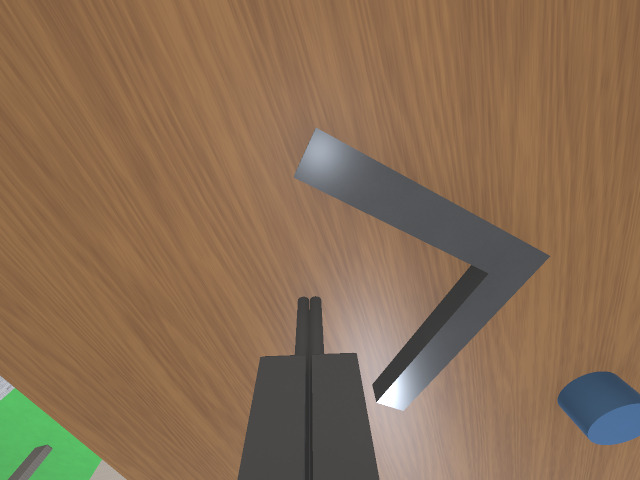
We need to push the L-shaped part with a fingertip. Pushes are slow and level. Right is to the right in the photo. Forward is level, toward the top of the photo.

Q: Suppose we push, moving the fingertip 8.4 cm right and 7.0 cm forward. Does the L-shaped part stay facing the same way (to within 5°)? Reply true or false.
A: false
